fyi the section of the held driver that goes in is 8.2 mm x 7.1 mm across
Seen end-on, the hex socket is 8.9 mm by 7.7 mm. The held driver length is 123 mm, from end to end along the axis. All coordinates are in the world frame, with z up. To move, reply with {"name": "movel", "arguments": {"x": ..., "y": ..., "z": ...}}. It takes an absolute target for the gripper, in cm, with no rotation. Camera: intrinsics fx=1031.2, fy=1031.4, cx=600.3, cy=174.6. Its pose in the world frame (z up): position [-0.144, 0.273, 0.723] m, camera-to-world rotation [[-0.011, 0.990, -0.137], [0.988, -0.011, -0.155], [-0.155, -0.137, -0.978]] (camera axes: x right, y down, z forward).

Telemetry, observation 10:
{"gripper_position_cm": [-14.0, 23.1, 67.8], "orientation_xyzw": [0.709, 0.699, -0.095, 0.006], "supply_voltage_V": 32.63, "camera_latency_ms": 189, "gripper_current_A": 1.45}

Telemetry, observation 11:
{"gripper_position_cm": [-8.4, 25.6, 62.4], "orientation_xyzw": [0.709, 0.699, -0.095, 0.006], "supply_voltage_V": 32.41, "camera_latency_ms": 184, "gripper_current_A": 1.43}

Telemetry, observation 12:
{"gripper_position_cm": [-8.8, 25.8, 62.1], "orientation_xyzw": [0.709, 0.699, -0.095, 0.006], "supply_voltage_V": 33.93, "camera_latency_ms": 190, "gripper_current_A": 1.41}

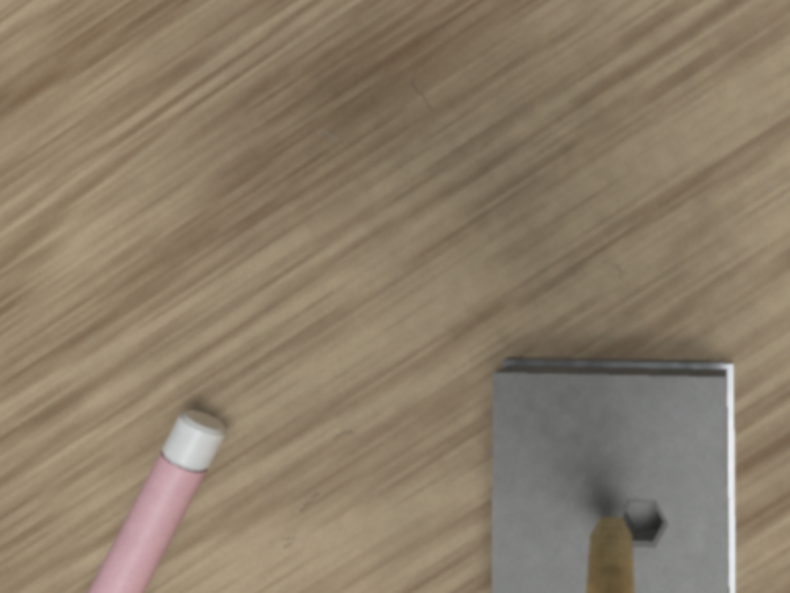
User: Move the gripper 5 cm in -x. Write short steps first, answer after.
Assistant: Now at [-8.8, 25.8, 62.1]
Move by [-5.0, 0.0, 0.0]
x: -8.8 - 5.0 = -13.8
y: 25.8 + 0.0 = 25.8
z: 62.1 + 0.0 = 62.1
Answer: {"name": "movel", "arguments": {"x": -13.8, "y": 25.8, "z": 62.1}}
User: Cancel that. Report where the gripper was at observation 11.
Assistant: [-8.4, 25.6, 62.4]
